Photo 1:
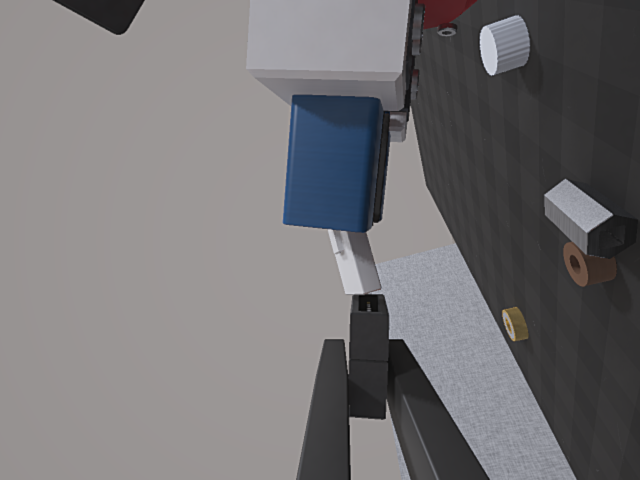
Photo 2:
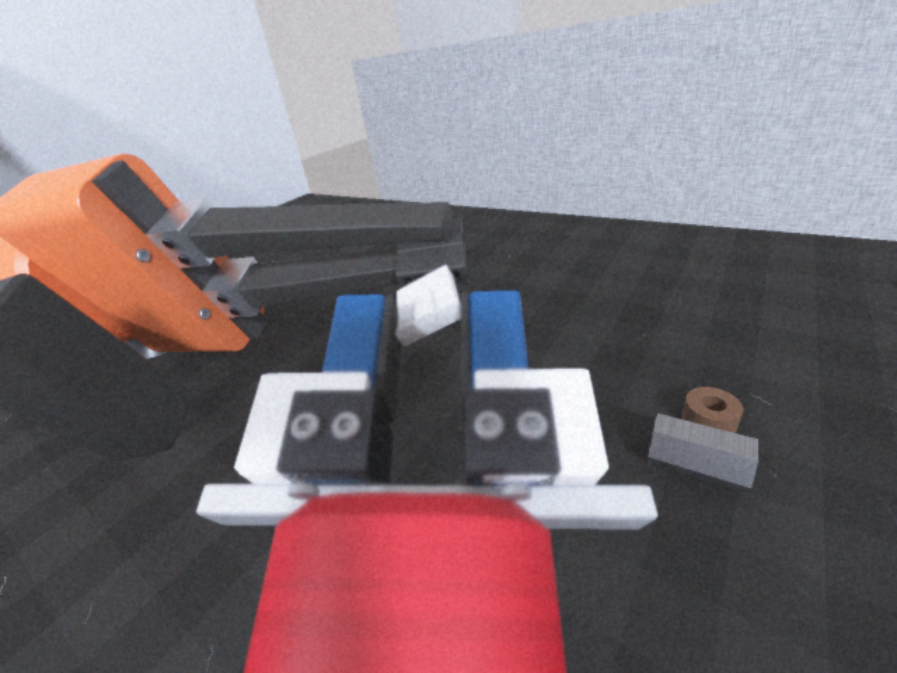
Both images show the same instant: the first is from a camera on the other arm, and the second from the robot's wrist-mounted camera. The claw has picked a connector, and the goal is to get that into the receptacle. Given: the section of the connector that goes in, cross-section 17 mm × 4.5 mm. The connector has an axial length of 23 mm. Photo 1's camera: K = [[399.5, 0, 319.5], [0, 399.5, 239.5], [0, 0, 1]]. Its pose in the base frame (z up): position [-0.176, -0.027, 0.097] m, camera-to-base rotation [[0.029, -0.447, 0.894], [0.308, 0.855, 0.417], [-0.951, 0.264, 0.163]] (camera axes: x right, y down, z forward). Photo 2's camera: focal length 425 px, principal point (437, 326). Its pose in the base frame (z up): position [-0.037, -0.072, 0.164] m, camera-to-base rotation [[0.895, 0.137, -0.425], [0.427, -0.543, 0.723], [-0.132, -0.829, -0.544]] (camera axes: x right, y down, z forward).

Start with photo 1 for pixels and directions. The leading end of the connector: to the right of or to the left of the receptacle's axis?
left
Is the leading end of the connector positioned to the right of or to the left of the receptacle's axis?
left
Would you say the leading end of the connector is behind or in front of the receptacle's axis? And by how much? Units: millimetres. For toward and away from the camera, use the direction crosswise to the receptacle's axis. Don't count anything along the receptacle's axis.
in front, 1.9 mm
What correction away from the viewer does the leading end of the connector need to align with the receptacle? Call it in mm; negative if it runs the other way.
1.9
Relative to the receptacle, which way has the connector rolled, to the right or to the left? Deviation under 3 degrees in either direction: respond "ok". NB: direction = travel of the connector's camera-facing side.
right
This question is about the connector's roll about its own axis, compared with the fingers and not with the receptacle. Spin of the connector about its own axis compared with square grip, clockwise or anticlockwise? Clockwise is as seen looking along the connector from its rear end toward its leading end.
anticlockwise
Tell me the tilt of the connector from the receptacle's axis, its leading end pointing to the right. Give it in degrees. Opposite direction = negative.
17
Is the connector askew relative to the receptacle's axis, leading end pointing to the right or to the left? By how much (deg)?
right, 17 degrees
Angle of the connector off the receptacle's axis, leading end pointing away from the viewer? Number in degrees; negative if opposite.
-9
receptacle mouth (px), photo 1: (369, 302)
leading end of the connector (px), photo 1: (362, 292)
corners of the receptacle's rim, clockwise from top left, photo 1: (358, 294), (378, 295), (381, 312), (358, 311)
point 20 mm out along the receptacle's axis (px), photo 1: (371, 219)
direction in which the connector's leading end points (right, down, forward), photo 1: [0.25, 0.96, -0.10]
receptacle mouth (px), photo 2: (431, 280)
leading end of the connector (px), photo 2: (424, 283)
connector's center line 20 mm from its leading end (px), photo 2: (429, 317)
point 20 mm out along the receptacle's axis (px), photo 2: (431, 330)
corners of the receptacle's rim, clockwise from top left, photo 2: (402, 278), (459, 270), (461, 282), (406, 289)
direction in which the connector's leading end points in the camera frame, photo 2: [-0.09, -0.53, 0.84]
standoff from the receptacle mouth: 2.7 mm
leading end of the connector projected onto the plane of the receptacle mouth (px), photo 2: (424, 277)
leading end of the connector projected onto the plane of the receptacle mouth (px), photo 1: (362, 303)
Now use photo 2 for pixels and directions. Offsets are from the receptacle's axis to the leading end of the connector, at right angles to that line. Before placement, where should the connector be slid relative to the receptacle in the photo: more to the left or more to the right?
It should be slid more to the right.
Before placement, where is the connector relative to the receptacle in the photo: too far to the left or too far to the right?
It's too far to the left.
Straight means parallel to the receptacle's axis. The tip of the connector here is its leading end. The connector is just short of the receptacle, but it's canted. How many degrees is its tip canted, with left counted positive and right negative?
+5°
